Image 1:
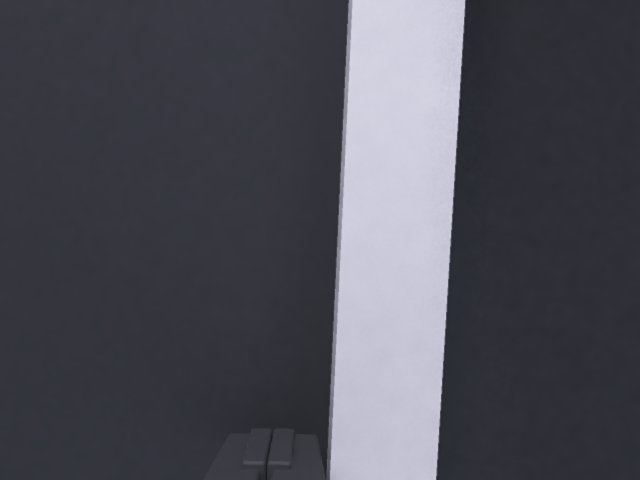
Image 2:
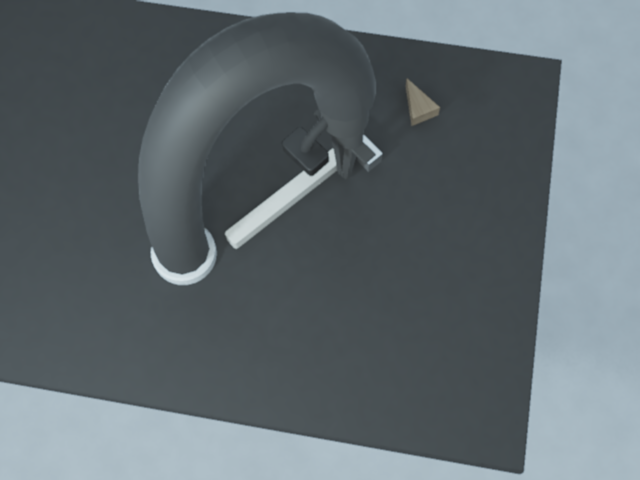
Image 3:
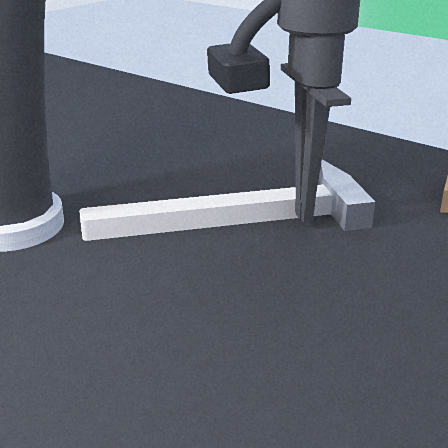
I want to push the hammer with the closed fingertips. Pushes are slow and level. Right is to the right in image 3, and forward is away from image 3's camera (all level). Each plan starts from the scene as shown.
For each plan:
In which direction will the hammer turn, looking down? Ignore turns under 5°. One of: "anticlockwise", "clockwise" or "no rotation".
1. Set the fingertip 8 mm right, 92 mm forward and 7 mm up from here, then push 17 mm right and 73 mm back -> no rotation
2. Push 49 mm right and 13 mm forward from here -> anticlockwise
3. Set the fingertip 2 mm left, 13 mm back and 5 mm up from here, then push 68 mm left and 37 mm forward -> clockwise
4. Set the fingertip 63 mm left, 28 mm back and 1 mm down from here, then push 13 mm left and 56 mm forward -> clockwise
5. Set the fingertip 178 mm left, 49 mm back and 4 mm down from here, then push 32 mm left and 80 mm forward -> clockwise
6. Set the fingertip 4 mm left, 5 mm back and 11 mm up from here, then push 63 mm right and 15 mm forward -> anticlockwise
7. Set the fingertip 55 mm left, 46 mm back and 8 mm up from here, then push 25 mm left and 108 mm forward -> clockwise
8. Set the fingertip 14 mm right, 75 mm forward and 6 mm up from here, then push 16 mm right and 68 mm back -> no rotation
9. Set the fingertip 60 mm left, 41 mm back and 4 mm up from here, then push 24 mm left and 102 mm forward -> clockwise
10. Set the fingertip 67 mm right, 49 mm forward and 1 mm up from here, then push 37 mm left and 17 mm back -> no rotation
